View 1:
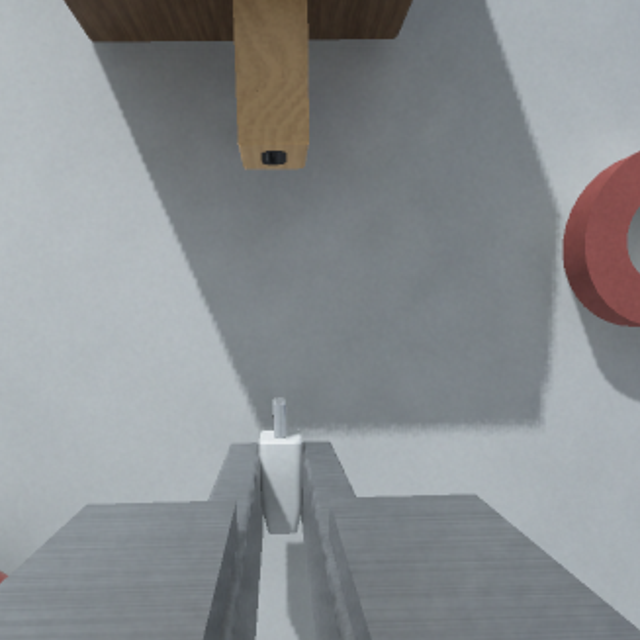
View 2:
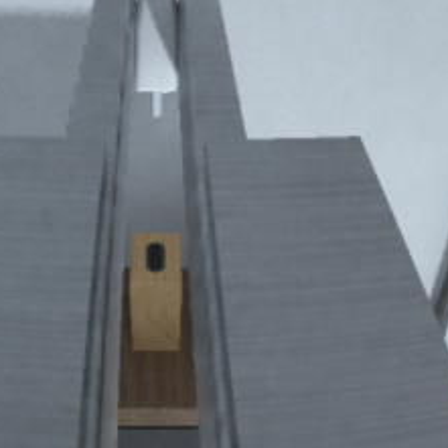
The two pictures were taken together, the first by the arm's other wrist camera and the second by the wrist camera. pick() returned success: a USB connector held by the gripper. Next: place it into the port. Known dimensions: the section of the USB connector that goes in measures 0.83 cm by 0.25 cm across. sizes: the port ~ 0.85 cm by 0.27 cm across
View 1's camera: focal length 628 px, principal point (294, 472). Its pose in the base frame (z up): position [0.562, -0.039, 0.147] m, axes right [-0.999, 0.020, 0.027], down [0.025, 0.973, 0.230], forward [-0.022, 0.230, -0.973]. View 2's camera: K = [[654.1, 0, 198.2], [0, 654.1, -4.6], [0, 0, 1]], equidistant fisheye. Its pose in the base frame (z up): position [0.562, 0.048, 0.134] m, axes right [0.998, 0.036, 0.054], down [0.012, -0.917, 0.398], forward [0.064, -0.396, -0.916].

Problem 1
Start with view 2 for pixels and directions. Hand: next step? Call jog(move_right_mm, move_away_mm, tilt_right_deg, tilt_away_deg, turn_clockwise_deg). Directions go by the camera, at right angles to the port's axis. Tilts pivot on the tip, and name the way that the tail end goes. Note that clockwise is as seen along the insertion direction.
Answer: jog(-0.1, 0.0, 0, -1, 0)
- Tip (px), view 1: (279, 400)
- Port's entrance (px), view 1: (273, 157)
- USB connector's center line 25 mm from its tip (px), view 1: (282, 520)
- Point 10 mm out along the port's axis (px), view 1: (275, 216)
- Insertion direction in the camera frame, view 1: [-0.02, -0.97, -0.23]
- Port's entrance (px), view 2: (155, 256)
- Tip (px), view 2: (155, 106)
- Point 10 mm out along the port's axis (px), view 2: (155, 227)
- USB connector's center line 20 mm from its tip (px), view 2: (156, 16)
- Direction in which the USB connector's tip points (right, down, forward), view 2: [-0.04, 0.92, 0.39]
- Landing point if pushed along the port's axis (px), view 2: (155, 257)
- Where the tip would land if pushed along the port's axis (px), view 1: (273, 157)
